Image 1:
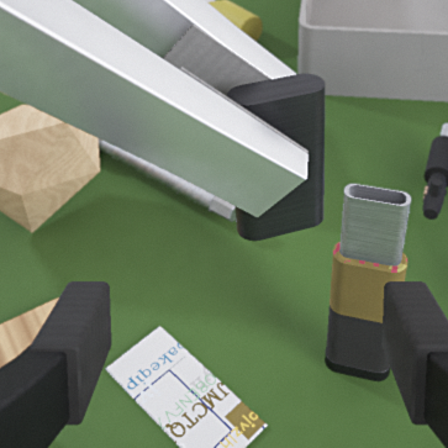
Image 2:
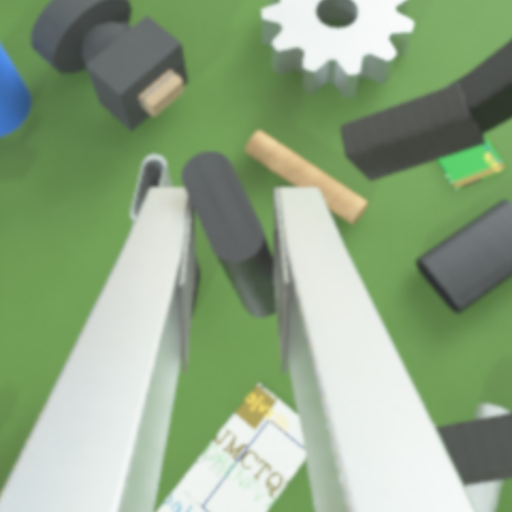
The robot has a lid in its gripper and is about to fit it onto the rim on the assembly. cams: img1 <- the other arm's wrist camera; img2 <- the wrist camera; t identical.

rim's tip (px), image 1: x=377, y=194
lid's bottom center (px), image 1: x=280, y=223
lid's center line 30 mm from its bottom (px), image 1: x=277, y=108
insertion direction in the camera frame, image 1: [0.02, 0.80, 0.60]
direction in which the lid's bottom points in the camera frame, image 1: [0.05, 0.86, 0.51]
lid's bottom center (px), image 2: x=250, y=269
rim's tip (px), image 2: x=148, y=188
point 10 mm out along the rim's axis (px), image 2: x=142, y=168
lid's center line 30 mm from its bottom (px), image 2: x=226, y=215
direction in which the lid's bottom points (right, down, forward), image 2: [0.15, 0.44, 0.88]
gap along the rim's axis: 11.5 mm
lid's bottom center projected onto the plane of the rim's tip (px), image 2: x=252, y=288
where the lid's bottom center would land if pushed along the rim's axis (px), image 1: x=280, y=257
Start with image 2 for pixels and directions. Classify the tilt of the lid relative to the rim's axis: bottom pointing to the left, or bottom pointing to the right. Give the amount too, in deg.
right, 7°
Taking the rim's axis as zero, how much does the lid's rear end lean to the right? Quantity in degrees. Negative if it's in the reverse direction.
-7
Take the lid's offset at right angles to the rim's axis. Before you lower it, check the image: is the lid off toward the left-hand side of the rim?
No
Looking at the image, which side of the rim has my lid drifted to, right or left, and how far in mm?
Right, 17.3 mm
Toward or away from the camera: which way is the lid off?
Toward the camera
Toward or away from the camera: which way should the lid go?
Away from the camera
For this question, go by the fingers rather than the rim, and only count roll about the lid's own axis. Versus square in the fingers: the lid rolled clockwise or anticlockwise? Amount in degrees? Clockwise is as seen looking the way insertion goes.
anticlockwise, 24°
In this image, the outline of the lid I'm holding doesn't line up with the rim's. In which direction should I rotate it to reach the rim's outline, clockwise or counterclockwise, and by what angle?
Clockwise, 33°.
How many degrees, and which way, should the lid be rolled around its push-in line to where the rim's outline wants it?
33° clockwise.
